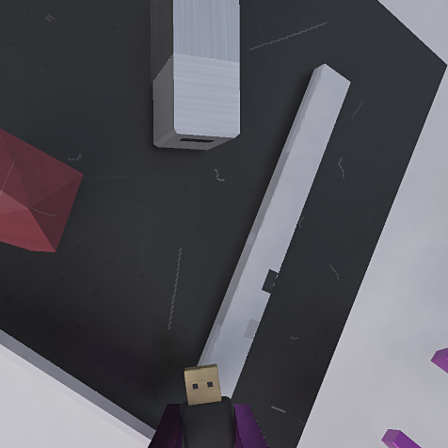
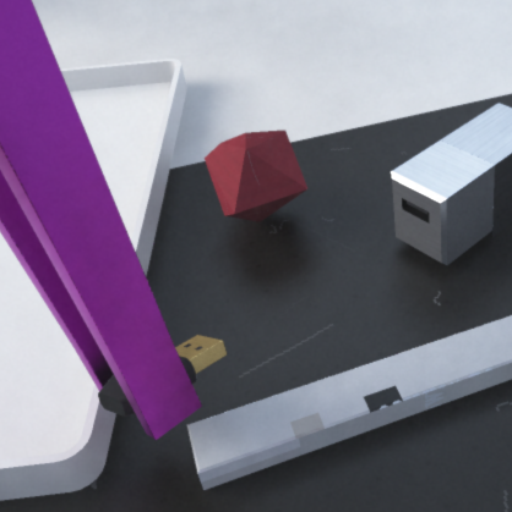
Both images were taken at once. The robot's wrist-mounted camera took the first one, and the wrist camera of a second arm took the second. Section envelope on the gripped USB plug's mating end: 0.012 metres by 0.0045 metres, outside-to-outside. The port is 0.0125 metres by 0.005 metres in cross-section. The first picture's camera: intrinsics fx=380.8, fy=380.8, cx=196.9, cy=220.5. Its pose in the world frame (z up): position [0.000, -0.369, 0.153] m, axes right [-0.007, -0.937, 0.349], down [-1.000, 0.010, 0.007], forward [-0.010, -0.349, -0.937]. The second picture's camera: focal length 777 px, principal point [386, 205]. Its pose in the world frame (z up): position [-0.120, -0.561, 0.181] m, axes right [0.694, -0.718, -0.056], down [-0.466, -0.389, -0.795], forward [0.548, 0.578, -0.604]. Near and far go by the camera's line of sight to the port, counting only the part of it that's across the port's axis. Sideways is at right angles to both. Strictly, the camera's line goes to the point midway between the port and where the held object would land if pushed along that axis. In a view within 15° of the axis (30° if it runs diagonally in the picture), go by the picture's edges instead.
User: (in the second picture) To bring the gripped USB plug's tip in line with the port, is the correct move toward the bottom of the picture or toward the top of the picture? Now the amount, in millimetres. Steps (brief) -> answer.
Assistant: Tip at [212, 344], port at [415, 210]
Gap along the axis ≈ 82.5 mm
Pushed straight in, it lands at [415, 204]
Its miss has a component of 5.1 px toward the top of the picture
Scale that way ≈ 2.99 px/mm
Offset = 5.1 / 2.99 = 1.7 mm
Answer: 1.7 mm down

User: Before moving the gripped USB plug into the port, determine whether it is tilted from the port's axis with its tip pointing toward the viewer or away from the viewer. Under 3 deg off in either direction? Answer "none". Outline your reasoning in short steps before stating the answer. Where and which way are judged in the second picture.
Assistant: If it were straight, the gripped USB plug would be seen about 73° from end-on
It's seen about 62° from end-on
Its tail end leans 73 - 62 = 11° toward the viewer, so its tip points away from the viewer
Answer: Away

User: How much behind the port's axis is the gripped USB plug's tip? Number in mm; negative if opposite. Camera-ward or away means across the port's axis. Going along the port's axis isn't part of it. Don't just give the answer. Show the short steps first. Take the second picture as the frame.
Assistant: The second picture: tip at [212, 344], port at [415, 210]
The first picture: tip at [200, 367], port at [196, 140]
Let g be the gap along the axis, d the offset away from the second picture's camera, and s the offset downward in the second picture
s ≈ -1.7 mm
In the second picture it looks 66.8 mm out along the axis: 0.82 g + 0.57 d = 66.8
In the first picture it looks 0.8 mm across the axis (right is positive): -0.89 d + 0.46 s = 0.8
Solving: g = 82.7 mm, d = -1.8 mm
Answer: -1.8

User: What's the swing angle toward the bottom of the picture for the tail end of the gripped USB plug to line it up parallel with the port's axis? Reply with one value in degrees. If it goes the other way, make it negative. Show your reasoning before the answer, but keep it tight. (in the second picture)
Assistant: Tip at [212, 344]
30 mm back along its center line: [116, 401]
If it were straight, that would be at [115, 410]
The difference has a component of 7.5 px toward the top of the picture
At about 3.98 px/mm, that's 7.5 / 3.98 = 1.9 mm
Its tail end leans asin(1.9 / 30) = 4° that way, so its tip points toward the bottom of the picture
Answer: 4

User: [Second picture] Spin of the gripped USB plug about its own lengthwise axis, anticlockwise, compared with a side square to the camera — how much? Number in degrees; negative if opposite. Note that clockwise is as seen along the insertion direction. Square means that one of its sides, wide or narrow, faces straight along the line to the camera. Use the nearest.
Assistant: -24

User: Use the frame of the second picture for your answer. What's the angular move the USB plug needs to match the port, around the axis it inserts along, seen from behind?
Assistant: 22 degrees clockwise

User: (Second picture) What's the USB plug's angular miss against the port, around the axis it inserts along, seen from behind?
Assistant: 22 degrees counterclockwise

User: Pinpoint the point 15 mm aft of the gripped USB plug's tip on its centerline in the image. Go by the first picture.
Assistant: [206, 410]

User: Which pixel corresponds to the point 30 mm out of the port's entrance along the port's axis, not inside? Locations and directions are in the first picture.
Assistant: [197, 222]

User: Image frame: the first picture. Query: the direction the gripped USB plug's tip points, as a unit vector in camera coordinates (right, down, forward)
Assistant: [-0.14, -0.98, 0.13]

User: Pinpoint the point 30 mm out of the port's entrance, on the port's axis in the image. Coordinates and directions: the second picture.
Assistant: [351, 255]

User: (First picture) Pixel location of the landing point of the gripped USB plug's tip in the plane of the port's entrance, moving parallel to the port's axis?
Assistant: [198, 139]

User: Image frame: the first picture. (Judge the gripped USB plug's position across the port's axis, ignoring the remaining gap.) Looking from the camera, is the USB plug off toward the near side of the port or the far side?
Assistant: Near side

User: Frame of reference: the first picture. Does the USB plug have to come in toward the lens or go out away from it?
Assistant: out
